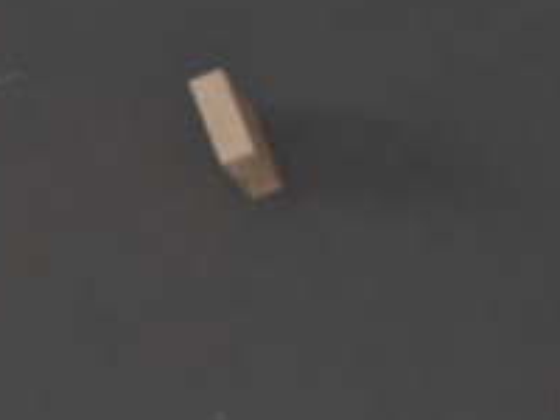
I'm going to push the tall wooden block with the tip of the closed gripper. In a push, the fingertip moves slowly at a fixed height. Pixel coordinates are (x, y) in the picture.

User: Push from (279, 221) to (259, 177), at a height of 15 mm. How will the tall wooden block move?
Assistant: It slides along with almost no turn.
